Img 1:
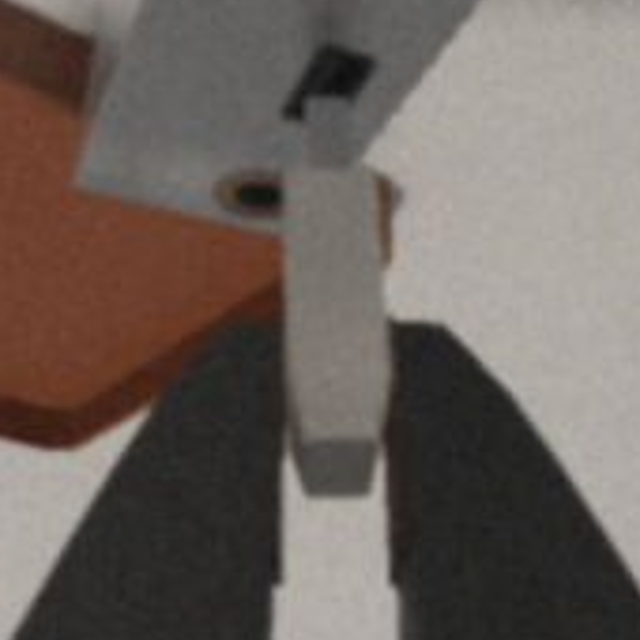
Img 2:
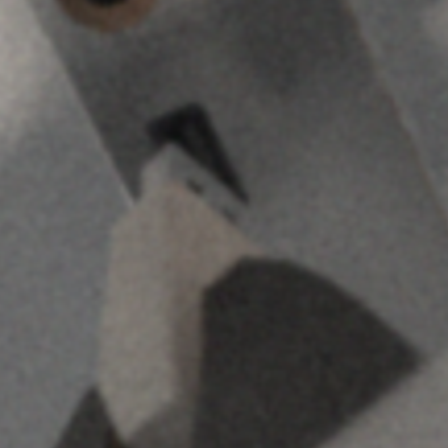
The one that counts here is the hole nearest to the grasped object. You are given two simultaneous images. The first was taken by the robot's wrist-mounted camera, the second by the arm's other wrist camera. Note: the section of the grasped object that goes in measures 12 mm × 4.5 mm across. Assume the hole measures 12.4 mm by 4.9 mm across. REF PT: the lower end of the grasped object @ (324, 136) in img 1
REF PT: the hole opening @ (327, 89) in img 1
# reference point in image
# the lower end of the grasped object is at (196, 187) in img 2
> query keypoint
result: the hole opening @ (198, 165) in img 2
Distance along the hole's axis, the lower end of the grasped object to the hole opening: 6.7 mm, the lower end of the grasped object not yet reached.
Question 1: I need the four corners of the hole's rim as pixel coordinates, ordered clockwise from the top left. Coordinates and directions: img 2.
(155, 127), (194, 110), (240, 203), (201, 219)
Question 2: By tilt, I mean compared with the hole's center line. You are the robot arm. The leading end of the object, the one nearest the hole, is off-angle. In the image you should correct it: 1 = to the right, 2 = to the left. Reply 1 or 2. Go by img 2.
1
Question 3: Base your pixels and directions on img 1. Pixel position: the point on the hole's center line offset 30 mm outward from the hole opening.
(318, 324)
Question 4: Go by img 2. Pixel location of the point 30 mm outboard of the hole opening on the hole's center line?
(181, 287)
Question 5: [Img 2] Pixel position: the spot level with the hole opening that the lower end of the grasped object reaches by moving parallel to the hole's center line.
(199, 165)
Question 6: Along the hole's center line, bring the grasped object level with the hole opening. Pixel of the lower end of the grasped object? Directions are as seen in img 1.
(326, 88)
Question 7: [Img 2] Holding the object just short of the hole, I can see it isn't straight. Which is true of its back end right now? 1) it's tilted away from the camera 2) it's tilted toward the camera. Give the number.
1
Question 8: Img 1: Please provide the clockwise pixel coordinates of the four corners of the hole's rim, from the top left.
(328, 50), (369, 62), (327, 124), (288, 114)
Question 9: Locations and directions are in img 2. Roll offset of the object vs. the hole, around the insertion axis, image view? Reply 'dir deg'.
ccw 20.5
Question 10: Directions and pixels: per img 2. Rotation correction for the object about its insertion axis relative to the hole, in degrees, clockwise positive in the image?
+20.5
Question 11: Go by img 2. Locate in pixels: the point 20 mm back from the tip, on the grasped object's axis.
(198, 296)
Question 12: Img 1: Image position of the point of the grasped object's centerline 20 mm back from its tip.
(330, 280)
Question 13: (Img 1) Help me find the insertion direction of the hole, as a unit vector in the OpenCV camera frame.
[0.04, -0.88, 0.47]
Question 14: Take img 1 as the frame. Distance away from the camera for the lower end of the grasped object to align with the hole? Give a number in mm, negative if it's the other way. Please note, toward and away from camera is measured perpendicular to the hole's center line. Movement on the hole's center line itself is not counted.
0.1
